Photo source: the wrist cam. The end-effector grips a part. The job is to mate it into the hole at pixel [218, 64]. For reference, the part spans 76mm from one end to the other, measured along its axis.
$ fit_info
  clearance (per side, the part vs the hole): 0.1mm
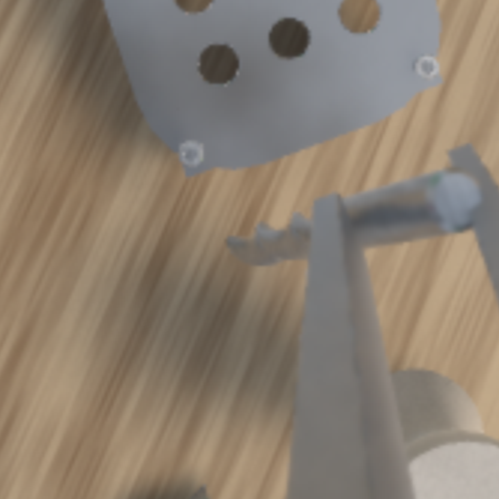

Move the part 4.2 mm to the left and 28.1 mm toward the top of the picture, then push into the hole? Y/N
No. Swing the part's rear end 16 degrees to the left and 11 degrees toward the bottom of the picture, pivoting on its leading end. Then make that move, and guide it straight in.
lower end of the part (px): [244, 248]
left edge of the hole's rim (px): [197, 64]
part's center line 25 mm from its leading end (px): [295, 236]
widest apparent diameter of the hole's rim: 42 px
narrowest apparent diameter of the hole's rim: 41 px
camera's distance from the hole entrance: 20.1 cm
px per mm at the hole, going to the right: 6.3
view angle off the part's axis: 17 degrees
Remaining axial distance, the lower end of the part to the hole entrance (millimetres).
Unclear from nearly end-on: probably 0 to 9 mm. A look from the side would settle it.
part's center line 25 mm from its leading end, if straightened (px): [246, 274]
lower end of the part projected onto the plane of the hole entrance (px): [243, 246]
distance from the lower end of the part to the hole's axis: 28.4 mm
